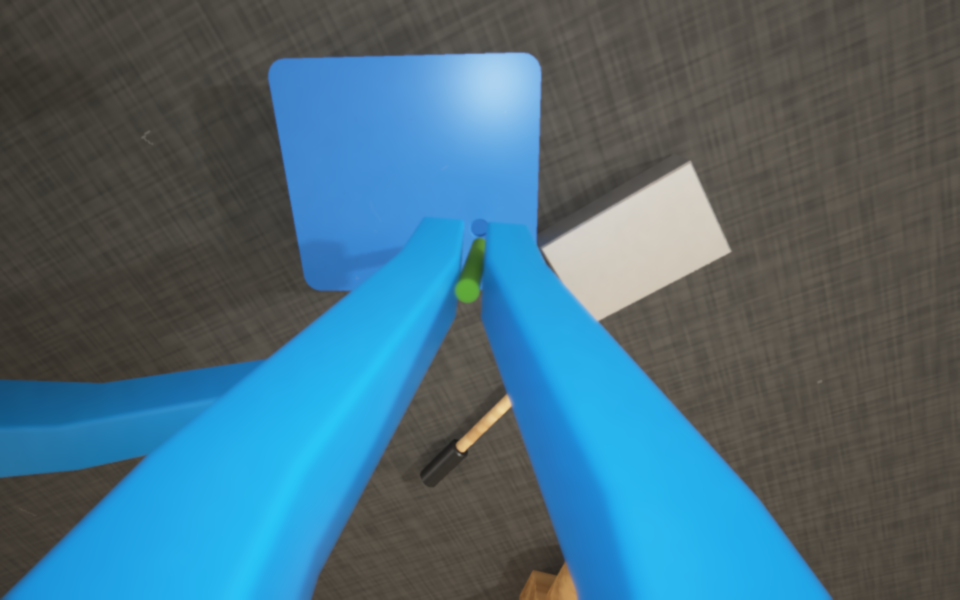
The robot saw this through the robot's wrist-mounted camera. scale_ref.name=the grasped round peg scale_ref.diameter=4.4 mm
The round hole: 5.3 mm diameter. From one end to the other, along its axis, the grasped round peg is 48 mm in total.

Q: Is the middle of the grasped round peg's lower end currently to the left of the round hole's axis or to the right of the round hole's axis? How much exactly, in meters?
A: right, 0.001 m
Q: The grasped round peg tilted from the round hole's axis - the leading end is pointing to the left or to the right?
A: right
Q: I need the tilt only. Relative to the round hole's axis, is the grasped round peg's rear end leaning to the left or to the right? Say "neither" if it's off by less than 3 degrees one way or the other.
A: neither
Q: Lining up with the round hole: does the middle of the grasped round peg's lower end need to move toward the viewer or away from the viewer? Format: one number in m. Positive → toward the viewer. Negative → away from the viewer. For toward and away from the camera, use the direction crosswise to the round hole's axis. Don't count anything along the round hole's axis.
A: 0.001
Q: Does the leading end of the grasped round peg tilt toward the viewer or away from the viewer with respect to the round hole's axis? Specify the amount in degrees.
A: away, 8 degrees
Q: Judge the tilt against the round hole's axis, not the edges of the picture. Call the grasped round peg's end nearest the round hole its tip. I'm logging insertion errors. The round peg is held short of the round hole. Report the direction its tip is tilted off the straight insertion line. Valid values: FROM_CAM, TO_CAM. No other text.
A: FROM_CAM
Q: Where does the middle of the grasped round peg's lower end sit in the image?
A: [479, 245]
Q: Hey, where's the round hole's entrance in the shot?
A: [479, 228]
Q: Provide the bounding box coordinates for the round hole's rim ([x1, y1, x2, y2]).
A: [470, 220, 488, 237]
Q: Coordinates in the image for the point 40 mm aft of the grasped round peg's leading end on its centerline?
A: [470, 280]
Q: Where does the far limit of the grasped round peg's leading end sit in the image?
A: [478, 253]
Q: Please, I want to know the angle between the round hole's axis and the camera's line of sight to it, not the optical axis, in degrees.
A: 16 degrees
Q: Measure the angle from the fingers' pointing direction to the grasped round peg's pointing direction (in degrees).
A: 12 degrees
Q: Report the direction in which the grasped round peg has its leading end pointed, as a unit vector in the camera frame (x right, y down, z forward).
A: [0.05, -0.28, 0.96]
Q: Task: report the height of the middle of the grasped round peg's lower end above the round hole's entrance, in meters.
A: 0.013 m
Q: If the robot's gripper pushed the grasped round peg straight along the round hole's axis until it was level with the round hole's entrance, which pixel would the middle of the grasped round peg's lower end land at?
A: [480, 232]
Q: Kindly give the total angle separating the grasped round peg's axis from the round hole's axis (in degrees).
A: 8 degrees
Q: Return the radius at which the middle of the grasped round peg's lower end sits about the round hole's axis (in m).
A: 0.001 m
